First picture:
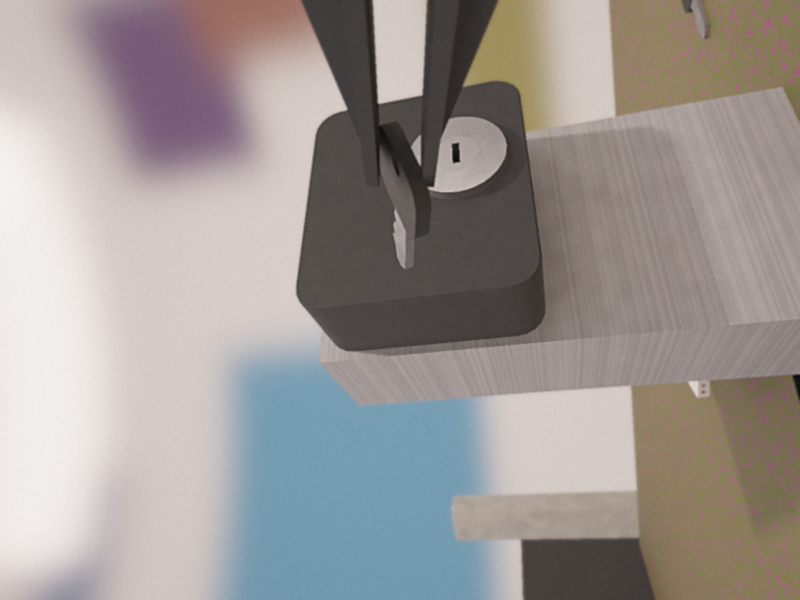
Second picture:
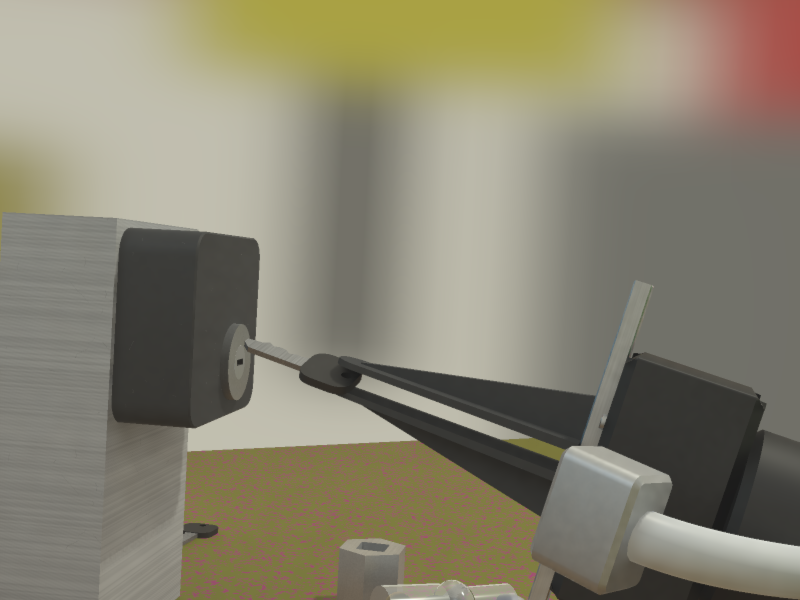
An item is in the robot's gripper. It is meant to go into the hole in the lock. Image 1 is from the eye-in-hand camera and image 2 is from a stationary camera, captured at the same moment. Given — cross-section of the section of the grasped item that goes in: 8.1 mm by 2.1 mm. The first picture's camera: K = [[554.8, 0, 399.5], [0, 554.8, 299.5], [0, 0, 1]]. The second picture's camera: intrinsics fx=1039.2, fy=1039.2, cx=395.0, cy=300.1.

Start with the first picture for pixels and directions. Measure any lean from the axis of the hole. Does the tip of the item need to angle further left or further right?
Further right
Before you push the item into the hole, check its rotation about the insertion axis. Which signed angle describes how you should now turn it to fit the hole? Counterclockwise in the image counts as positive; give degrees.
-21°
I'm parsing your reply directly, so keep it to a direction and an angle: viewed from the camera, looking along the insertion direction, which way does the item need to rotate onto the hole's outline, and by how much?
clockwise 21°
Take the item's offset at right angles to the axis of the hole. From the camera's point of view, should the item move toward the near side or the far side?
Toward the far side.
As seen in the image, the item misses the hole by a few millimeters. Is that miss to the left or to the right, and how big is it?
To the left, 23.0 mm
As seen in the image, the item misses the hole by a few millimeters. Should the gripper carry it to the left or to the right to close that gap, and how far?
To the right, 23.0 mm
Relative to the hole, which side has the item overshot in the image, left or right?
Left
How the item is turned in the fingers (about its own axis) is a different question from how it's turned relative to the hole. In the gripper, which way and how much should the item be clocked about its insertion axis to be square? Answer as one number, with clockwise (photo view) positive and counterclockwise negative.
21°
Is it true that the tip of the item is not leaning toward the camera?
Yes
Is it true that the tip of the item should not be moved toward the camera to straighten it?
No
